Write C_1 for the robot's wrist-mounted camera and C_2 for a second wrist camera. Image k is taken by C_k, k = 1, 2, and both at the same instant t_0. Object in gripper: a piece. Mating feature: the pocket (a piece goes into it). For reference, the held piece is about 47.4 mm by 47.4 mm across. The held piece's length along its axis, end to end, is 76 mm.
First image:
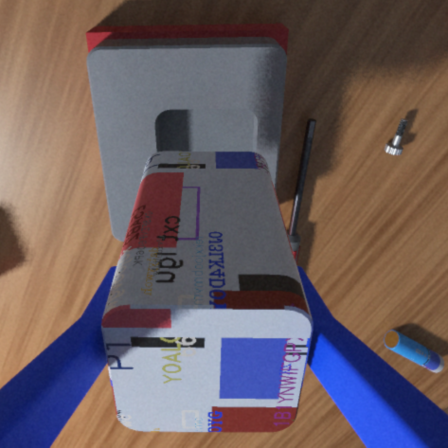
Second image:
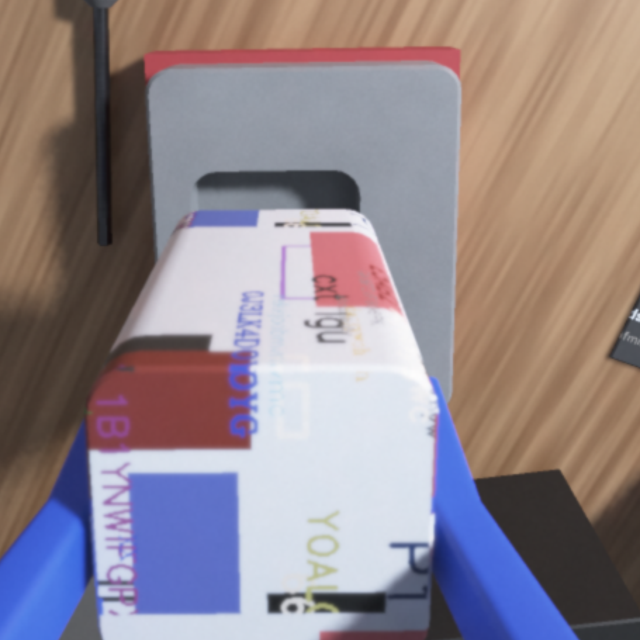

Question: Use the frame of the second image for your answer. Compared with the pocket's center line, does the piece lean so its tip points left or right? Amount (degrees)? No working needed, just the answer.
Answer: 1° left

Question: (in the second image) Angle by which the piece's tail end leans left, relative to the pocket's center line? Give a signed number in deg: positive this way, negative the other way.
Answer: -1

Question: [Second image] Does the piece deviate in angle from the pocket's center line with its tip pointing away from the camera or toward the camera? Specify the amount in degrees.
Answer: 0°

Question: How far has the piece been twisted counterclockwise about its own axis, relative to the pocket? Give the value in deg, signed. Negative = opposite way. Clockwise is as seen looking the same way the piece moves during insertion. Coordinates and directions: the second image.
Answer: -1

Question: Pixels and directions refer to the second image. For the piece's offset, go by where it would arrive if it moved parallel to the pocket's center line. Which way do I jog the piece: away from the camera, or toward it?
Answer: away

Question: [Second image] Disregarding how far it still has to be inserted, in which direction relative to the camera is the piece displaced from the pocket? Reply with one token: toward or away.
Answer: toward
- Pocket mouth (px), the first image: (206, 155)
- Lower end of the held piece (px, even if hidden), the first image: (206, 202)
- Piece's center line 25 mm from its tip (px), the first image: (206, 241)
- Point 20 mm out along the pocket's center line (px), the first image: (207, 175)
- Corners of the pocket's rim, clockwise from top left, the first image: (153, 109), (258, 108), (254, 197), (160, 198)
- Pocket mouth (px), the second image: (276, 252)
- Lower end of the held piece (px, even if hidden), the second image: (274, 304)
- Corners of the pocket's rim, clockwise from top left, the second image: (189, 171), (360, 169), (360, 329), (196, 331)
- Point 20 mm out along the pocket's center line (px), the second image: (274, 277)
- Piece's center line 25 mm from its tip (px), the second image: (271, 352)
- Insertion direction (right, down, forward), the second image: [0.00, -0.20, 0.98]
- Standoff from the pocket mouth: 40.6 mm
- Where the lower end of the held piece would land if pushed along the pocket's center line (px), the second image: (278, 249)
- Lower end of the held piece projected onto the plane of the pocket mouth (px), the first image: (205, 157)

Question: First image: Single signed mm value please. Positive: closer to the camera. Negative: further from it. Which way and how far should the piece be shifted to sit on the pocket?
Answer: 1.0

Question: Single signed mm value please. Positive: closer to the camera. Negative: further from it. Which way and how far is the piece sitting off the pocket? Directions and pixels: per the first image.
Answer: -1.0

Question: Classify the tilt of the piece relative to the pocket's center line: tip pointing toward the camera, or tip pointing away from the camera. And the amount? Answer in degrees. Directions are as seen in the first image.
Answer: 0°
